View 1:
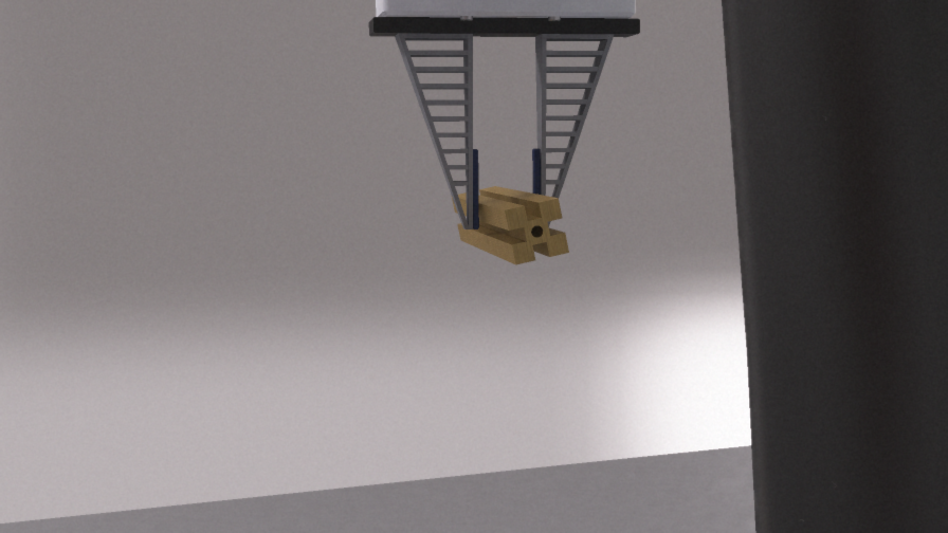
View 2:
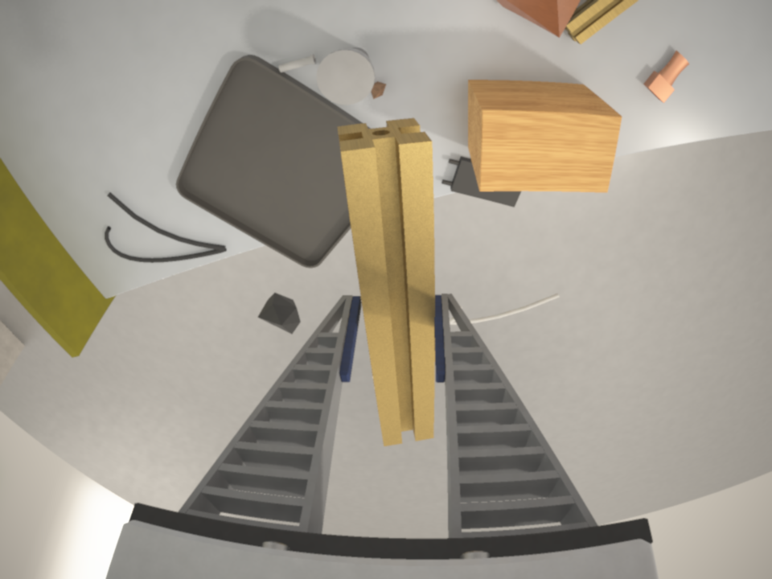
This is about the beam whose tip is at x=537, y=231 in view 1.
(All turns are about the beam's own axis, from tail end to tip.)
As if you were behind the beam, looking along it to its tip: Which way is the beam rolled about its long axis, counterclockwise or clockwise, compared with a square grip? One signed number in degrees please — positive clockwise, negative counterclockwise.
+11.5

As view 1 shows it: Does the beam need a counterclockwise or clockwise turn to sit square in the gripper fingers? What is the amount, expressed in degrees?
11.5° clockwise

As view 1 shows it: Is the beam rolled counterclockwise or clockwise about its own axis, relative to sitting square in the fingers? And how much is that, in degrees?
11.5° counterclockwise

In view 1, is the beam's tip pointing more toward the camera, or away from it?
toward

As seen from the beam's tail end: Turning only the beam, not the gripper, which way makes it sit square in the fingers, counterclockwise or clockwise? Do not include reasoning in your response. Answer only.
counterclockwise
